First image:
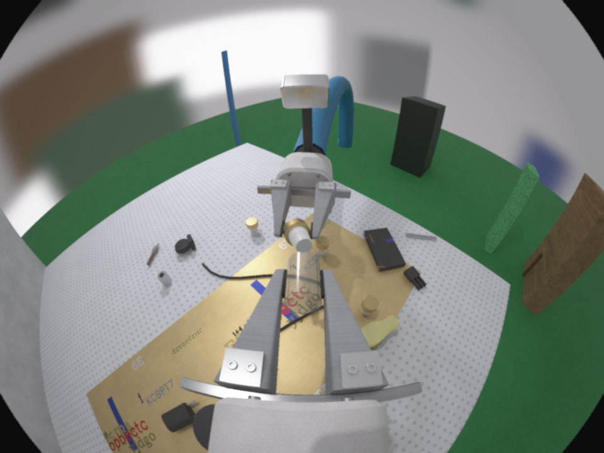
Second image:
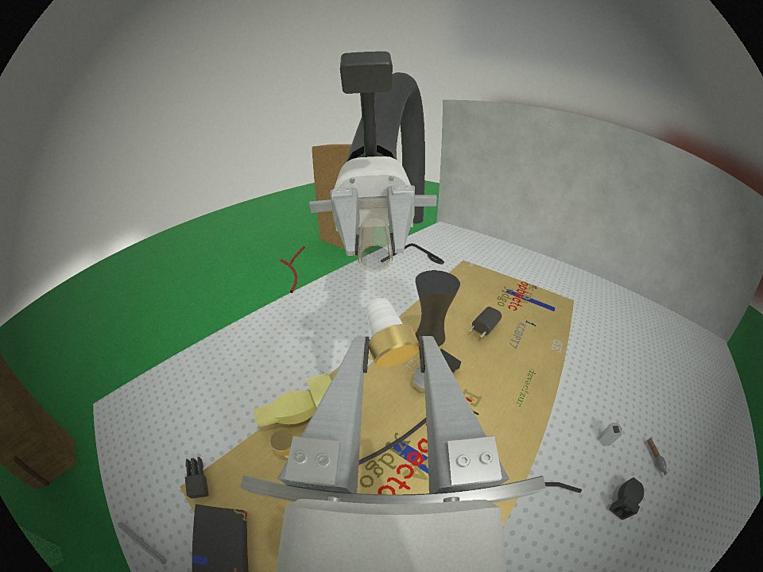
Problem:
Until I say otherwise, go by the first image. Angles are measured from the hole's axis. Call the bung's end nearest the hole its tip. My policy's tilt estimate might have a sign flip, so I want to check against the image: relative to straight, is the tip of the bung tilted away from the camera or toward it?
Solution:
The tip is tilted toward the camera.
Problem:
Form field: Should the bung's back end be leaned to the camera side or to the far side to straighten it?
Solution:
The back end should be leaned 12° to the camera side.
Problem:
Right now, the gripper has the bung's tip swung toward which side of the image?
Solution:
Right
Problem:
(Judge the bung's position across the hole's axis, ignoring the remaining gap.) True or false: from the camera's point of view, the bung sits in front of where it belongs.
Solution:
False
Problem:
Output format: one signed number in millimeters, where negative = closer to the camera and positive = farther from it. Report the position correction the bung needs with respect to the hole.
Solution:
-11.9
